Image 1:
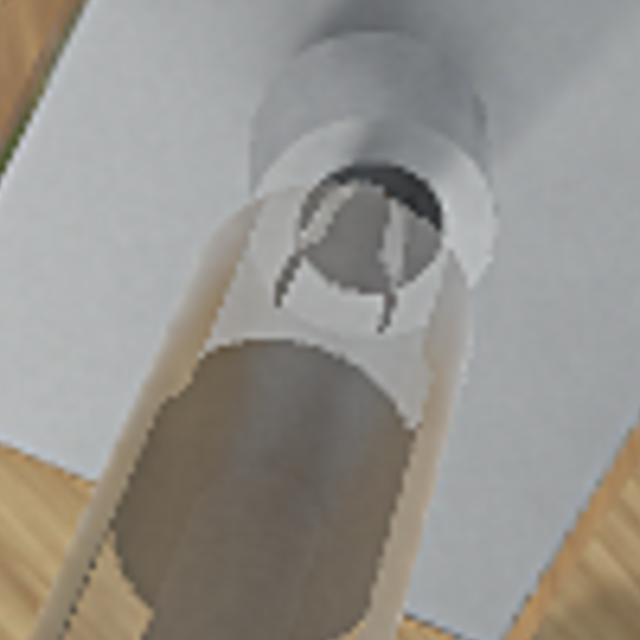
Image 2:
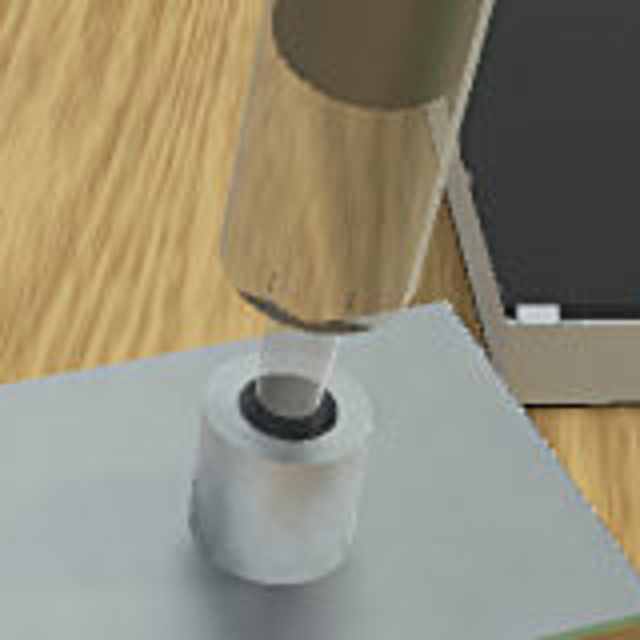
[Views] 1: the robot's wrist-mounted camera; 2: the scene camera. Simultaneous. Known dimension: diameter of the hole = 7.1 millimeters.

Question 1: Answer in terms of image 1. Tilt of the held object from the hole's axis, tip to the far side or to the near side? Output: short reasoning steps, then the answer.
Tip at [360, 226]
30 mm back along its center line: [278, 460]
If it were straight, that would be at [368, 521]
The difference has a component of 60.5 px to the near side
At about 20.85 px/mm, that's 60.5 / 20.85 = 2.9 mm
Its tail end leans asin(2.9 / 30) = 6° that way, so its tip points to the far side
So: far side
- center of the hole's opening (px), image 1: [371, 228]
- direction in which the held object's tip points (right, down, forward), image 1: [0.30, -0.42, 0.86]
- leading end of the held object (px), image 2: [288, 393]
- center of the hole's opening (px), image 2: [288, 407]
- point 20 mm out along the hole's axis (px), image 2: [325, 160]
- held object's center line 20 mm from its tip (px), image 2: [337, 176]
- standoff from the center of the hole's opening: 2.2 mm
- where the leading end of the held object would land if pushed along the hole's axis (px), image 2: [284, 418]
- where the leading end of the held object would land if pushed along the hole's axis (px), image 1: [359, 207]
